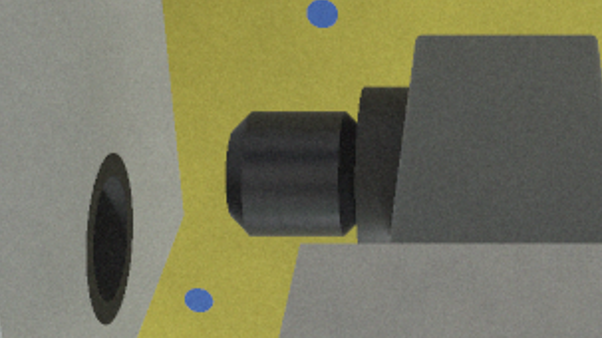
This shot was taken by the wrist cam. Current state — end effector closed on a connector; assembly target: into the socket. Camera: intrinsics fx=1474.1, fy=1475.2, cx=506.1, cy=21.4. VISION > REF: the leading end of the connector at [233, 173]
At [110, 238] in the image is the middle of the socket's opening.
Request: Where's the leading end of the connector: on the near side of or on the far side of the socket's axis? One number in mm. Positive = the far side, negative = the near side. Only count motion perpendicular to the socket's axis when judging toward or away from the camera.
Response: -4.4

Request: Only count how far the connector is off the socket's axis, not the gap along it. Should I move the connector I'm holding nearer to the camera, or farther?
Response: I should move it farther.

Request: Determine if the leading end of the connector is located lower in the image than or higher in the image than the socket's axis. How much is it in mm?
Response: Higher, 7.1 mm

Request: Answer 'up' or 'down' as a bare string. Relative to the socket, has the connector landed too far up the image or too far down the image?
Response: up
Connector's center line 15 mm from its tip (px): [373, 173]
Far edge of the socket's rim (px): [126, 237]
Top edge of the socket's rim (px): [113, 175]
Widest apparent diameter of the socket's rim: 126 px
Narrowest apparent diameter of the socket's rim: 33 px
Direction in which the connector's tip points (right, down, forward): [-1.00, 0.00, 0.00]
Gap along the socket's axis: 14.1 mm
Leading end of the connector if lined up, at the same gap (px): [239, 239]
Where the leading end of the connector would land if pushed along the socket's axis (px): [102, 172]
